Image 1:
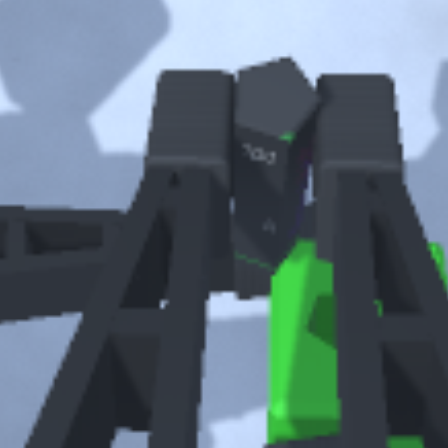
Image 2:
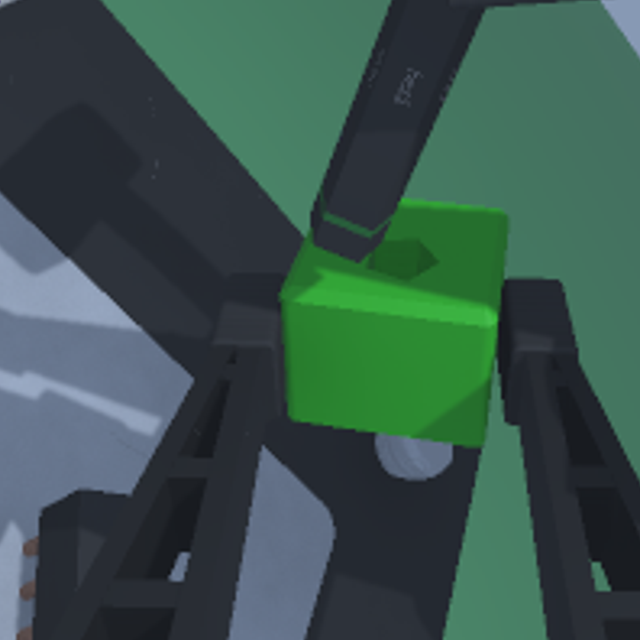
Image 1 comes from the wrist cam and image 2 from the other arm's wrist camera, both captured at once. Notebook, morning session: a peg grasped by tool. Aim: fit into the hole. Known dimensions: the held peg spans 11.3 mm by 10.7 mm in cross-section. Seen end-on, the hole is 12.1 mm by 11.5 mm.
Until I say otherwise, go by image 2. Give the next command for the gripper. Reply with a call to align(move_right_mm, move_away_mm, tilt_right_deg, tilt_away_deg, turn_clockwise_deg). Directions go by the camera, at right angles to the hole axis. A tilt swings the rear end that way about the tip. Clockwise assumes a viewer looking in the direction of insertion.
align(9.1, 12.2, -19, 2, 18)
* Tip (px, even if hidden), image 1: (262, 243)
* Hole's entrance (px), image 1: (340, 319)
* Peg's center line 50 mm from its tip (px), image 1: (271, 139)
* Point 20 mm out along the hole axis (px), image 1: (346, 252)
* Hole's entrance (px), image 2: (401, 258)
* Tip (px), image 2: (342, 237)
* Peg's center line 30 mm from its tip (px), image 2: (416, 58)
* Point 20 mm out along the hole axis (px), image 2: (403, 150)
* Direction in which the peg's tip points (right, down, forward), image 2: [-0.34, 0.78, 0.52]
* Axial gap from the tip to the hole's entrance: 12.4 mm
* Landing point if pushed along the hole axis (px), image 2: (343, 305)
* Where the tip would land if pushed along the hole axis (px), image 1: (262, 284)
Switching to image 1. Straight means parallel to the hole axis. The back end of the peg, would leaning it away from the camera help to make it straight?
Yes
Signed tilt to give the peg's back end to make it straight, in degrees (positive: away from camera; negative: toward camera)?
+19.1°
